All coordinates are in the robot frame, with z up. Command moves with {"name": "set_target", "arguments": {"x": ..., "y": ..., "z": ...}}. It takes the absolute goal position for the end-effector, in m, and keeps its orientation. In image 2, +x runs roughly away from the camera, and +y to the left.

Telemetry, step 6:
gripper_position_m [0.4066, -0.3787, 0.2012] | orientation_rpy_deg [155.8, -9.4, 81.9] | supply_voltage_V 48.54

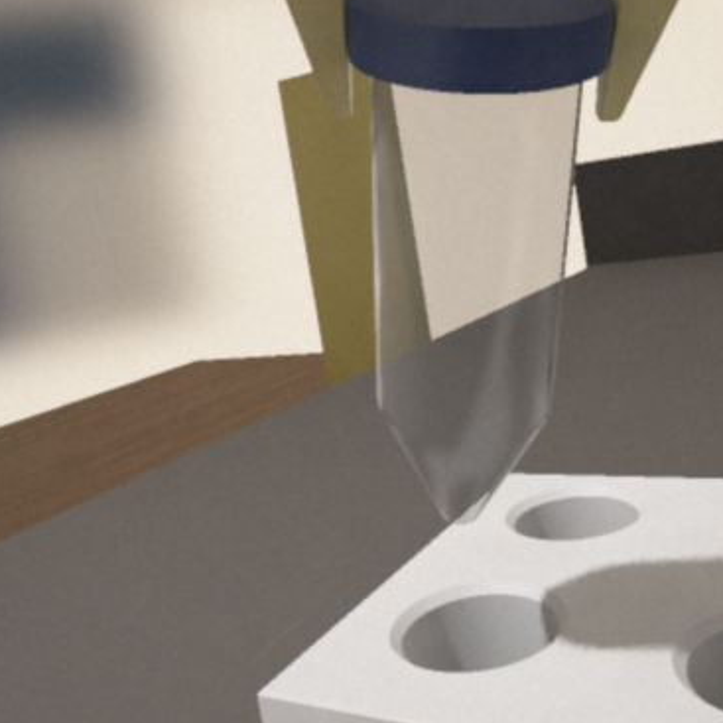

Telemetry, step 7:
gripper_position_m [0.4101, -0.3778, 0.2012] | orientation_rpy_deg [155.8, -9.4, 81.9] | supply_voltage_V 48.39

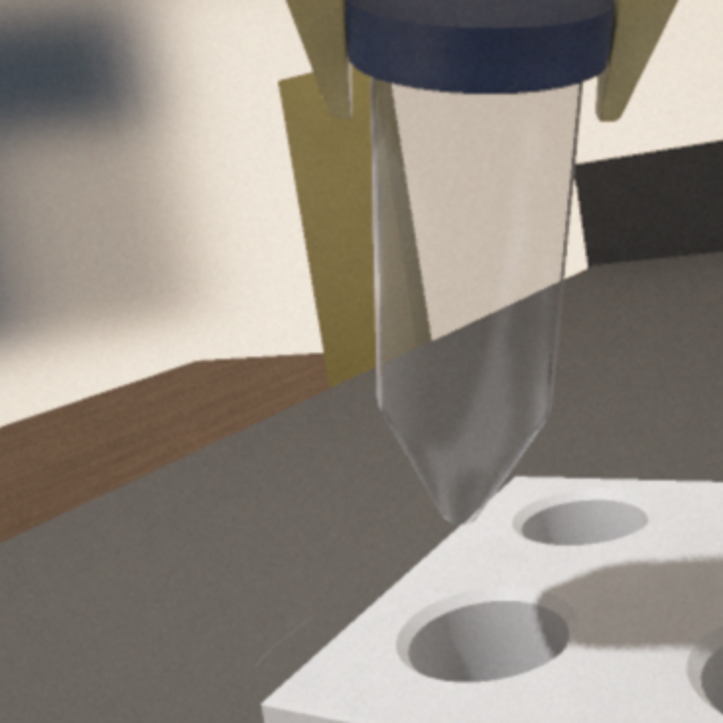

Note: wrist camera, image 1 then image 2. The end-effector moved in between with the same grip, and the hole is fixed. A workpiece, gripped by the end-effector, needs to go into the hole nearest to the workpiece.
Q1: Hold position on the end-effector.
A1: {"name": "set_target", "arguments": {"x": 0.4101, "y": -0.3778, "z": 0.2012}}
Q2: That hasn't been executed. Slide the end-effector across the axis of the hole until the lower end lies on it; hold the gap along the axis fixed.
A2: {"name": "set_target", "arguments": {"x": 0.4099, "y": -0.3791, "z": 0.2012}}
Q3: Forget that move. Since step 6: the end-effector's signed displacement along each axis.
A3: [0.0035, 0.0009, 0.0000]
